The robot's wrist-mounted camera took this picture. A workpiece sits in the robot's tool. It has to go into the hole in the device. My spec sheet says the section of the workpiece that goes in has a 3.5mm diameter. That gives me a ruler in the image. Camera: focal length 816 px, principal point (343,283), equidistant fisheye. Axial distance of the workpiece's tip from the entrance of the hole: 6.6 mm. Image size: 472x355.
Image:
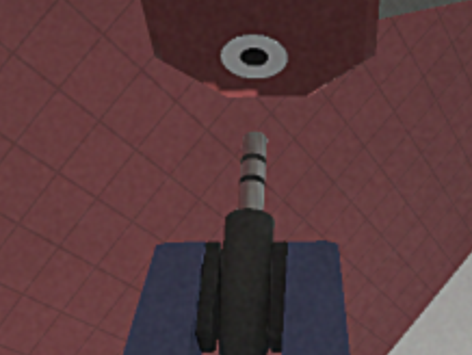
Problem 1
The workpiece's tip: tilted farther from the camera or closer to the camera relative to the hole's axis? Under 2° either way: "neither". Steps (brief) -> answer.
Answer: If it were straight, the workpiece would be seen about 54° from end-on
It's seen about 54° from end-on
Its rear end leans 54 - 54 = 0°
So: neither
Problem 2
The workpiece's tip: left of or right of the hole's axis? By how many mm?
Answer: right, 0.9 mm
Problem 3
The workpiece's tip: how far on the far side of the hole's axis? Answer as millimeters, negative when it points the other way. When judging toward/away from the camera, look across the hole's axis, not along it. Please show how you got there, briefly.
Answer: Tip at (254,135), hole at (254,57)
Gap along the axis ≈ 6.6 mm
Pushed straight in, it lands at (257,99)
Its miss has a component of 42.3 px farther from the camera
Scale that way ≈ 4.44 px/mm
Offset = 42.3 / 4.44 = 9.5 mm
So: 9.5
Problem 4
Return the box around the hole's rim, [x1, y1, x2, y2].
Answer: [239, 47, 268, 66]
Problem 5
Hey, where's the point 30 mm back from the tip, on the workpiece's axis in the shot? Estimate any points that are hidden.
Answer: (244,331)
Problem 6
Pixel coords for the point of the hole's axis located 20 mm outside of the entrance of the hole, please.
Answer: (245,178)
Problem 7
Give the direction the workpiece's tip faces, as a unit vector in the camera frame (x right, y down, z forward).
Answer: [-0.01, -0.90, 0.43]
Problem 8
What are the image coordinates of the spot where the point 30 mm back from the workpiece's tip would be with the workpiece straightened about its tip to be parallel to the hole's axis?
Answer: (244,331)
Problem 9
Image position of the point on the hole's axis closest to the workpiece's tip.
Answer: (251,94)
